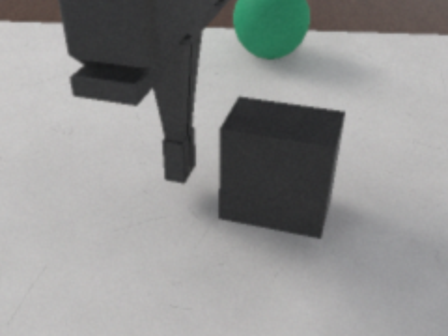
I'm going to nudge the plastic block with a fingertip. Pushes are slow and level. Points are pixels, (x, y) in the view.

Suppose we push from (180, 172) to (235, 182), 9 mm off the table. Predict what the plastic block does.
It slides along with almost no turn.
